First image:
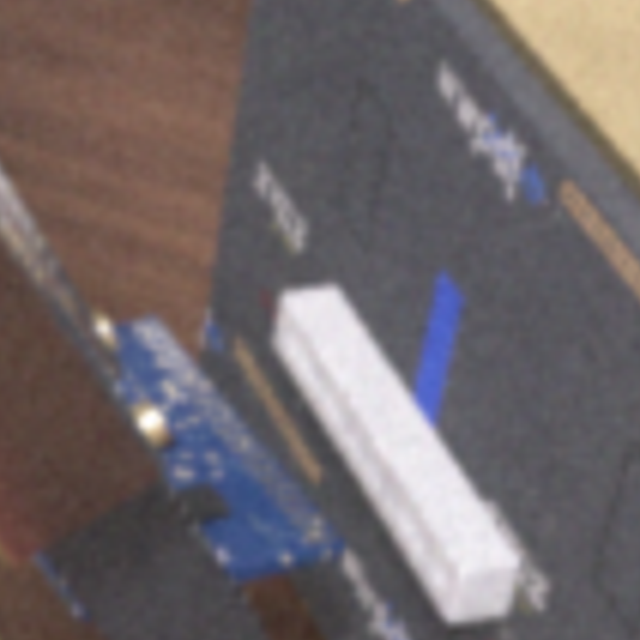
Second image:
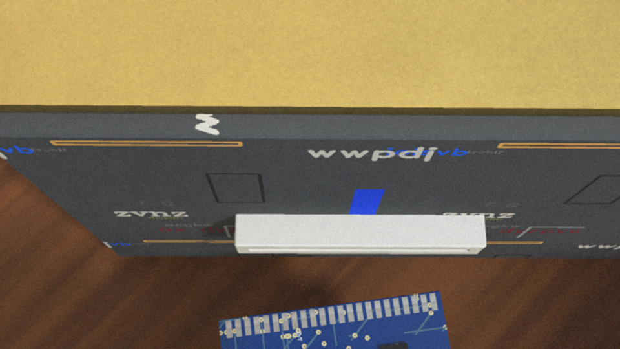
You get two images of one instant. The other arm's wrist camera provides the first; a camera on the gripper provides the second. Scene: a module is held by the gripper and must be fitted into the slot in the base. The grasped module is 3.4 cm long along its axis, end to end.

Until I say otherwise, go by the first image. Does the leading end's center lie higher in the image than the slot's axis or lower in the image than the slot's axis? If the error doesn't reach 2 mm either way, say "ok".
Higher
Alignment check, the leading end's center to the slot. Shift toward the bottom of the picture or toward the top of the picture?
Down
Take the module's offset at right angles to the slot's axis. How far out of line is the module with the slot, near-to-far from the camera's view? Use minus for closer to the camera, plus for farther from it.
+5 mm
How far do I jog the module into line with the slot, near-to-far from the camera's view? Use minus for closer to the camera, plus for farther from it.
-5 mm
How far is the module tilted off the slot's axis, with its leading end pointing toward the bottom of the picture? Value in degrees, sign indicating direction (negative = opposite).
-5
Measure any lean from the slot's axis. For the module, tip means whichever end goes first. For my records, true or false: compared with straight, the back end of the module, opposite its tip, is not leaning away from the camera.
True
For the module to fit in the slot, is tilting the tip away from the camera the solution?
No
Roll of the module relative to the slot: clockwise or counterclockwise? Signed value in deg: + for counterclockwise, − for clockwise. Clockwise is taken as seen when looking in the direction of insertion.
1
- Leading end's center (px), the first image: (246, 430)
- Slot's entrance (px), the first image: (361, 450)
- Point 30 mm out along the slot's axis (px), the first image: (123, 484)
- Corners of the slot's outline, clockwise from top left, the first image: (288, 327), (444, 573), (441, 586), (286, 340)
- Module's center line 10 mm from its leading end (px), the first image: (171, 447)
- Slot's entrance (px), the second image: (359, 250)
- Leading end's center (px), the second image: (329, 305)
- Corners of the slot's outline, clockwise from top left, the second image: (250, 248), (468, 249), (466, 251), (251, 250)
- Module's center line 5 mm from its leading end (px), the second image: (333, 329)
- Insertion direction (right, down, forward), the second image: [0.00, -0.95, 0.31]
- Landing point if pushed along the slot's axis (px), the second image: (329, 250)
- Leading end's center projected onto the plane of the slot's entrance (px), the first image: (339, 416)
